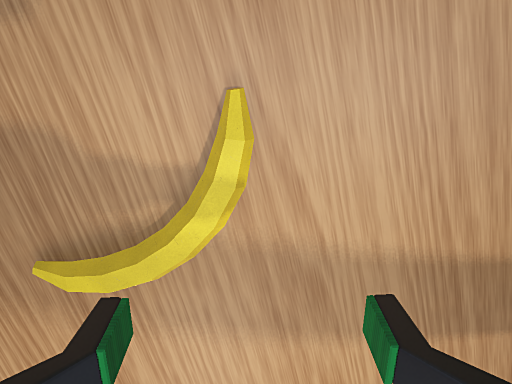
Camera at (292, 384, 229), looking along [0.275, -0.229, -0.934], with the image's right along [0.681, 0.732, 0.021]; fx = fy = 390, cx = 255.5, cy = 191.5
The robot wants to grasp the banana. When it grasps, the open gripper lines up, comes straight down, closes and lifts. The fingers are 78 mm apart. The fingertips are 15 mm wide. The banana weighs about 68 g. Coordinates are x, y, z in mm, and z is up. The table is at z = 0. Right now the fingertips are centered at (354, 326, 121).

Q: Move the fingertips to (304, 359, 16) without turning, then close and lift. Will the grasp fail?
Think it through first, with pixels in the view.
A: Open fingertips: (155, 94) and (302, 94)
Their height above the table: 16 mm
Way in: clear.
Between the pads: nothing. They close 5 mm short of it.
Answer: Yes

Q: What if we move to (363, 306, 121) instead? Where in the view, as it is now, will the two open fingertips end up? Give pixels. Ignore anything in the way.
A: (114, 362) and (335, 359)
